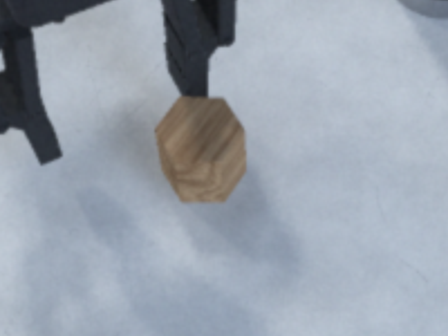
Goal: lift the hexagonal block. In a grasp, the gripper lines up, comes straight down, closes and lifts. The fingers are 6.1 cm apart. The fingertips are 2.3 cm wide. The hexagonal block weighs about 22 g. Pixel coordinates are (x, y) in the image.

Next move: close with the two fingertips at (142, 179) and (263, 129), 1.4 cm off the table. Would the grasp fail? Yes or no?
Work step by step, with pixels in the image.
Way in: clear.
The fingers overlap it by 2.2 cm from their tips.
Width at the pads: 3.5 cm
Once gripped, the pads press on it head-on.
Weight: about 22 g
Center of mass: (202, 150), 0.0 cm horizontally from the middle of where it's gripped
The pads can hold that.
Answer: No
